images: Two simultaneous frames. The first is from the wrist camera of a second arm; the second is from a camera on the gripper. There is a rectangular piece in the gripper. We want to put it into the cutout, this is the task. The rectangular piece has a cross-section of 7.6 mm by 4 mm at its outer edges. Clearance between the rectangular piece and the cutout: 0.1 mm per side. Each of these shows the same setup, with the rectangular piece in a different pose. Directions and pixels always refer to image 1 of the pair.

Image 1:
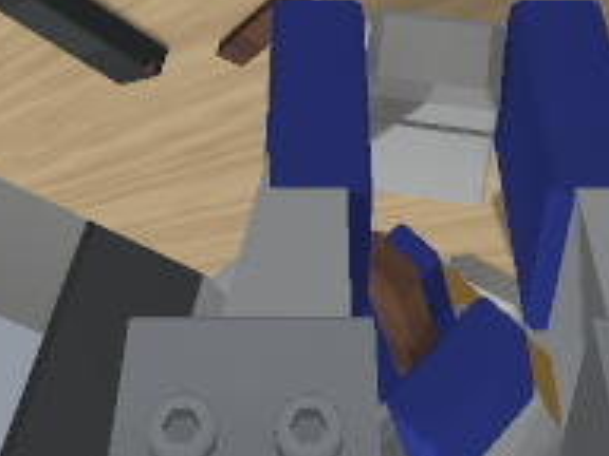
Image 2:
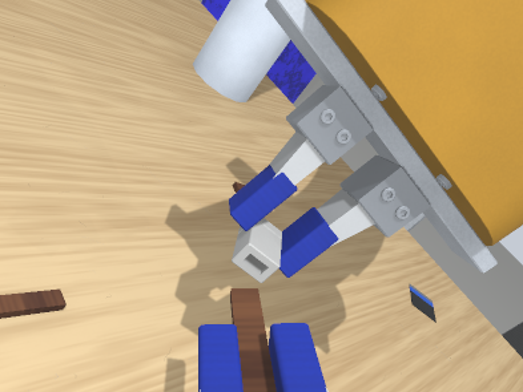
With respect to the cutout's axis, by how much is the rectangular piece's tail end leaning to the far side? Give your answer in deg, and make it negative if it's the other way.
-6

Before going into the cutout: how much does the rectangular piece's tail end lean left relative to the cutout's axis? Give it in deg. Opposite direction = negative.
-9

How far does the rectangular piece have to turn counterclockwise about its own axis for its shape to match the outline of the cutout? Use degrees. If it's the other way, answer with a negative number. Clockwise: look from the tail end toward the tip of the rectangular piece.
-37
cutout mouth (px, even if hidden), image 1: (426, 158)

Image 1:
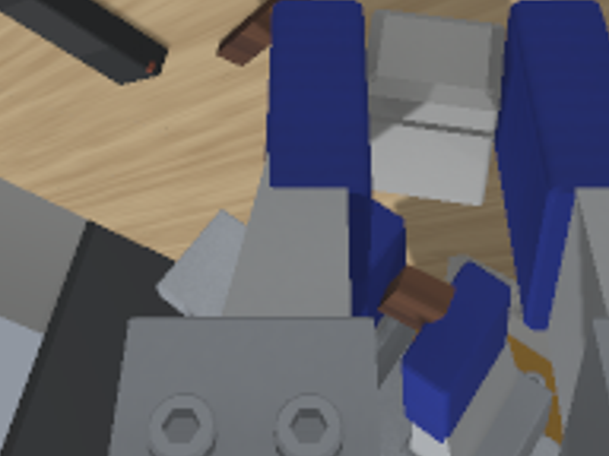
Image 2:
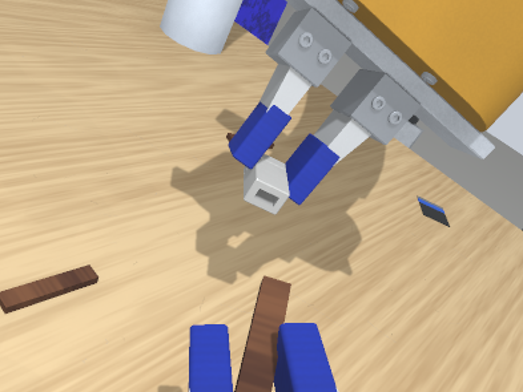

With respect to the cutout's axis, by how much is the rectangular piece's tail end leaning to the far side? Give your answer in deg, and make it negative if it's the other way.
13

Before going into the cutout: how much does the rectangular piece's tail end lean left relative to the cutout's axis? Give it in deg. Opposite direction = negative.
6

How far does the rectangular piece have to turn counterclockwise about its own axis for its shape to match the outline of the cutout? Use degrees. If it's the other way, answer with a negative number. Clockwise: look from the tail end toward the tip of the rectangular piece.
-16
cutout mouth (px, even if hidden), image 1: (426, 158)

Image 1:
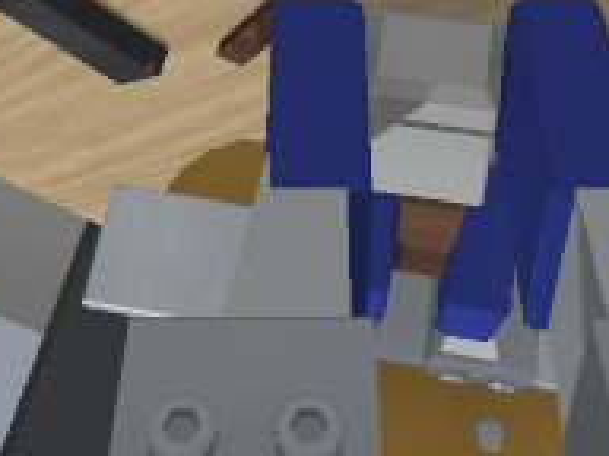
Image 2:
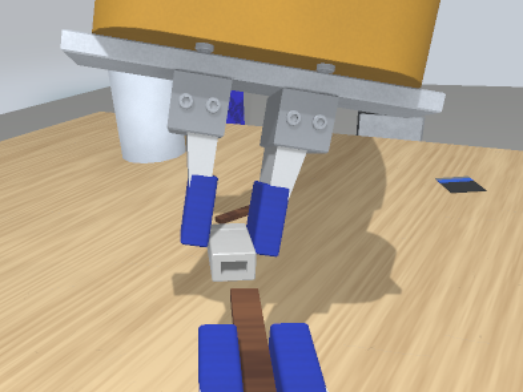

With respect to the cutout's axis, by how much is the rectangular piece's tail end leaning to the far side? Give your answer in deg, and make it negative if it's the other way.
8

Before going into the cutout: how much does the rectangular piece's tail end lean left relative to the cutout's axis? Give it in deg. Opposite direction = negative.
3

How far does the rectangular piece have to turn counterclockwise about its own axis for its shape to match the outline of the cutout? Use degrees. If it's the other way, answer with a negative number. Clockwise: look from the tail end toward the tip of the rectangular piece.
0
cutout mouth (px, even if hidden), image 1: (426, 158)

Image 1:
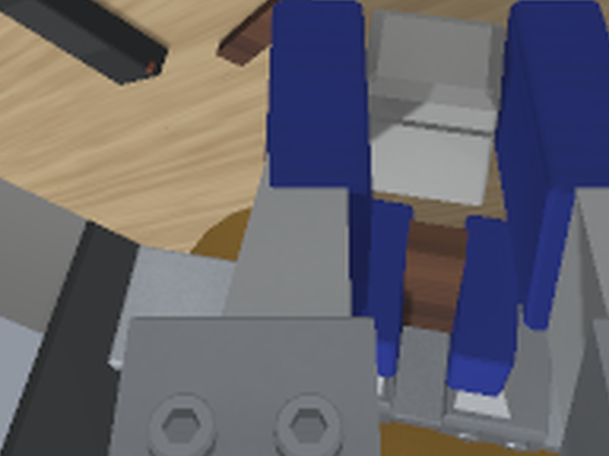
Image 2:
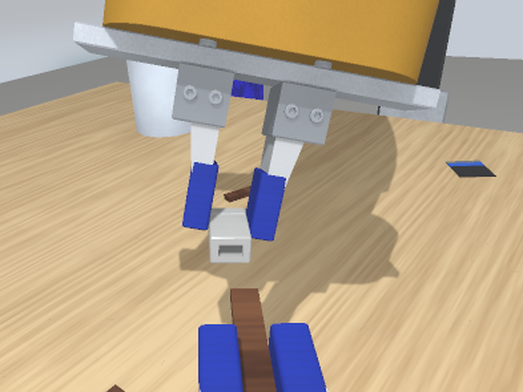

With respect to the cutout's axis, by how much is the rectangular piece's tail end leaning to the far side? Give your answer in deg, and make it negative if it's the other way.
4

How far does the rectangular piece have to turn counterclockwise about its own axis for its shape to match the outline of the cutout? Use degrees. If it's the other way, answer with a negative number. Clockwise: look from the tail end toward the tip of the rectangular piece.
-1
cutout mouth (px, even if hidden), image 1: (426, 158)

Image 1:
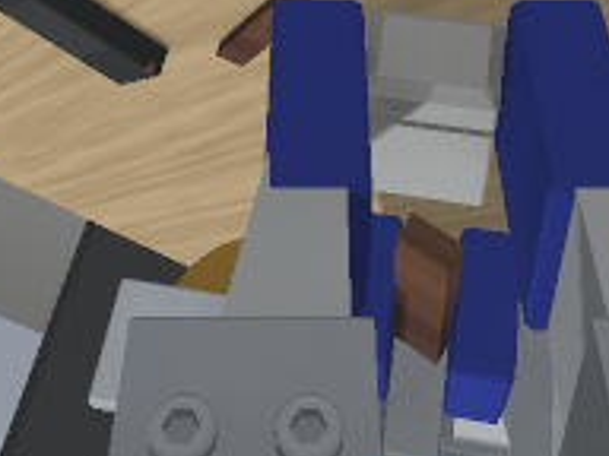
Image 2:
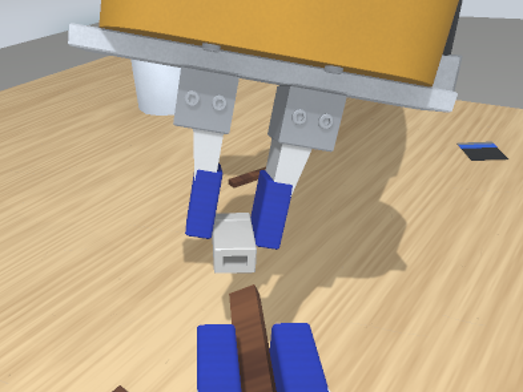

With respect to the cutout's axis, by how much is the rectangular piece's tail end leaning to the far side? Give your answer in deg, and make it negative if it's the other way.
0

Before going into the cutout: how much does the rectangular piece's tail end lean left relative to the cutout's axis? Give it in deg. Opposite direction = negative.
0

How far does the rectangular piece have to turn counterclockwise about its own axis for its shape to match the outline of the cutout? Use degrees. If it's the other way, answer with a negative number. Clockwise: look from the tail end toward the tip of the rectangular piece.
-25
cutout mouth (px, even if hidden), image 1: (426, 158)
